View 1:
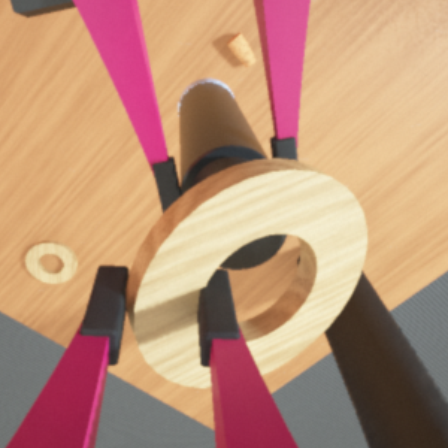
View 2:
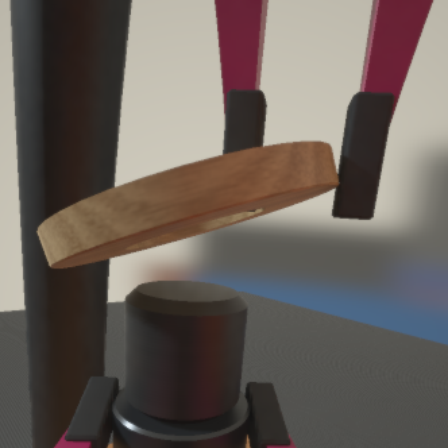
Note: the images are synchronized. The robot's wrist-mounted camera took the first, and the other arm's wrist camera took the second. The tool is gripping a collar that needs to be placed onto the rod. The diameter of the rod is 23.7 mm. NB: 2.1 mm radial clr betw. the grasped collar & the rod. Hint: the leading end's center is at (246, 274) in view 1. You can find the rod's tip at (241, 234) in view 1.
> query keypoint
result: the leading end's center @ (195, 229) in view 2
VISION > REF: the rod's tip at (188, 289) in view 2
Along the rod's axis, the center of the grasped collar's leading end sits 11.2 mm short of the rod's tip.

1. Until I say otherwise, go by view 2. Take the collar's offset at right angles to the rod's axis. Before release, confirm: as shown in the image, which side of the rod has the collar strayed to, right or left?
Right

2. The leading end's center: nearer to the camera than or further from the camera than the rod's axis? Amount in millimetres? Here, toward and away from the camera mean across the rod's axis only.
Further, 3.4 mm

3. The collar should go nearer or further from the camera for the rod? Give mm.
Nearer, 3.4 mm.

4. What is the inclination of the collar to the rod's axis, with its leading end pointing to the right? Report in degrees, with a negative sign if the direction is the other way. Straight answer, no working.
+19

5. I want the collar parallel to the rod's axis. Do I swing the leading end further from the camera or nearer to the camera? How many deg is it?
Further, 6°

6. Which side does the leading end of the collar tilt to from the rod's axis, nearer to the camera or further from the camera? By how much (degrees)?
Nearer, 6°
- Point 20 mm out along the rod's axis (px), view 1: (255, 286)
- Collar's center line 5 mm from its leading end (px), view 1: (258, 287)
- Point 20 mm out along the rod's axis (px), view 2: (193, 179)
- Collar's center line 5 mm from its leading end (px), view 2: (188, 204)
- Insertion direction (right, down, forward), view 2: [-0.07, 0.96, 0.28]
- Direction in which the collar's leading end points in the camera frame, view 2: [0.27, 0.94, 0.20]
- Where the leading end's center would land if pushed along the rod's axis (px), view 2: (192, 286)
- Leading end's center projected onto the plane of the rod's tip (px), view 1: (239, 246)

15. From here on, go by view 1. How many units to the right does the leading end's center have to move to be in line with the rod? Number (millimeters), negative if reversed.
+1.2

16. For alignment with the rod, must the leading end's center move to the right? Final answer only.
Yes
